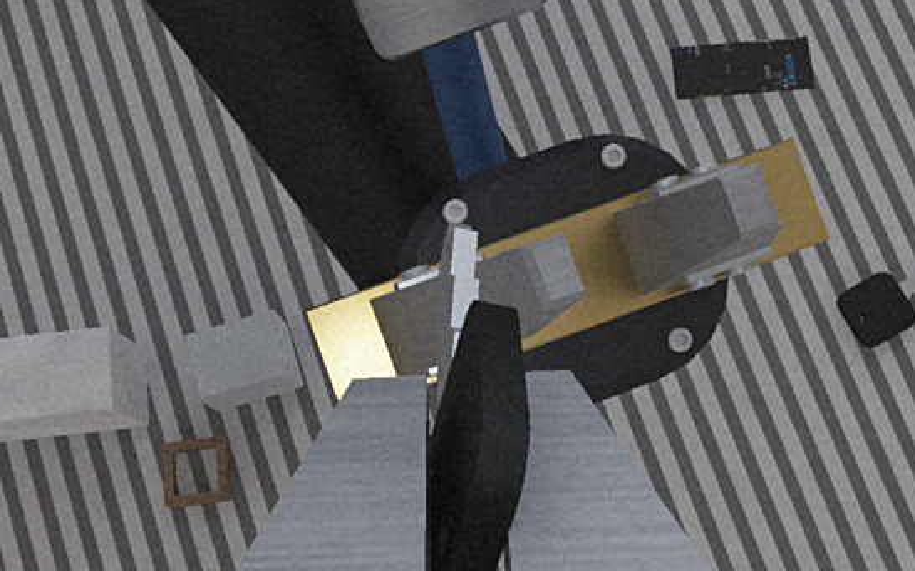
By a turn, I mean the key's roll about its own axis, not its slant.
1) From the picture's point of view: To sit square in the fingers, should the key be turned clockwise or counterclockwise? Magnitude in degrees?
15° counterclockwise
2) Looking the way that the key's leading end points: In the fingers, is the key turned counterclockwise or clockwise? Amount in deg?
15° clockwise
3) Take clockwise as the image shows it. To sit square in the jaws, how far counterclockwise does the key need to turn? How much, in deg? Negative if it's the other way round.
15
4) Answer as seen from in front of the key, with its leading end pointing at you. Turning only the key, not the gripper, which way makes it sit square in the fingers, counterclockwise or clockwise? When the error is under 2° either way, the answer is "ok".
clockwise
